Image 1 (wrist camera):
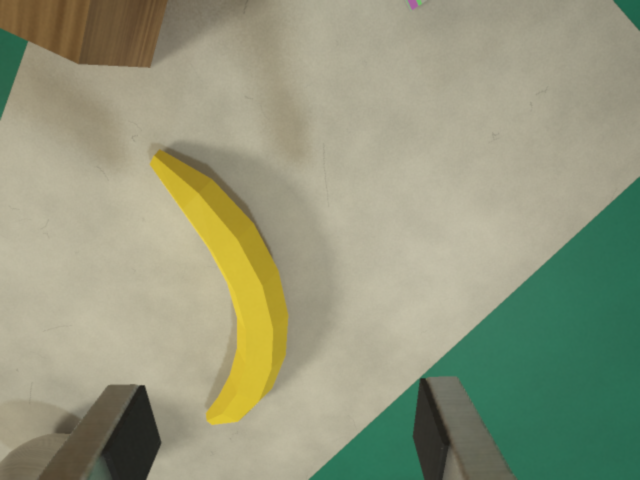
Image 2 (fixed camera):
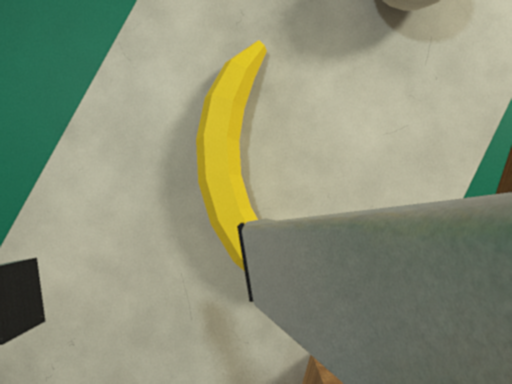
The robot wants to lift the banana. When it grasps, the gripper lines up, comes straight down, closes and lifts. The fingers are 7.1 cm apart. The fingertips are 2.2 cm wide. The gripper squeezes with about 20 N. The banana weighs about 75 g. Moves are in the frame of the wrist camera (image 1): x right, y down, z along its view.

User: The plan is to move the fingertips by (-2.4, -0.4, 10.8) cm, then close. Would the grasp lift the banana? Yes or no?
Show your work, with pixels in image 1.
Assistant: Open fingertips: (199, 316) and (324, 313)
Their height above the table: 0.8 cm
Way in: clear.
The fingers overlap it by 1.7 cm from their tips.
Width at the pads: 2.9 cm
Once gripped, the pads press on it head-on.
Weight: about 75 g
Center of mass: (243, 315), 1.1 cm horizontally from the middle of where it's gripped
The pads can hold that.
Answer: Yes

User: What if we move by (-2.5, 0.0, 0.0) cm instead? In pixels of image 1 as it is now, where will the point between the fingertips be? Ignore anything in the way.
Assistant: (192, 411)

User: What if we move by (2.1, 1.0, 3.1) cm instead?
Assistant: (352, 397)

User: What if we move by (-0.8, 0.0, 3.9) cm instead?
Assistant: (274, 362)

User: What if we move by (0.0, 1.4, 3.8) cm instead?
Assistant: (294, 401)

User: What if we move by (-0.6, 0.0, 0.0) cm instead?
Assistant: (261, 411)

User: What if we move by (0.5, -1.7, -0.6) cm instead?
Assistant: (304, 357)

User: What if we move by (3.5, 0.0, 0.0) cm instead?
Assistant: (414, 410)
